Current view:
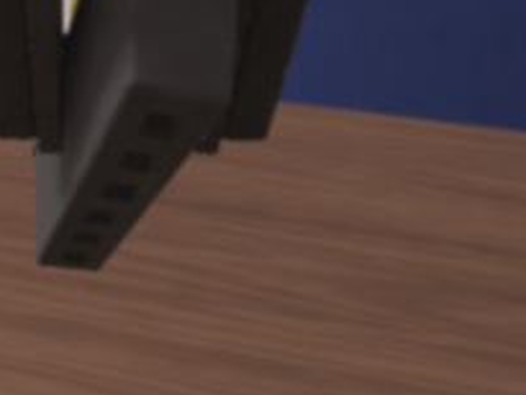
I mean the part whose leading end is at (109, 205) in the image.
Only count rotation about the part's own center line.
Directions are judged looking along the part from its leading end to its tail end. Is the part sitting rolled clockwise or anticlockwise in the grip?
Clockwise

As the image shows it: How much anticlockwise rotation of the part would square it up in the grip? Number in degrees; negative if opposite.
15

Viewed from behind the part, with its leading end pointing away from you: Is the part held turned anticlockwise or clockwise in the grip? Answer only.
Anticlockwise

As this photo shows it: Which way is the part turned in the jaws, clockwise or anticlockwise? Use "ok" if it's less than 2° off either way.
Clockwise

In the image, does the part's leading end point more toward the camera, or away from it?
Toward
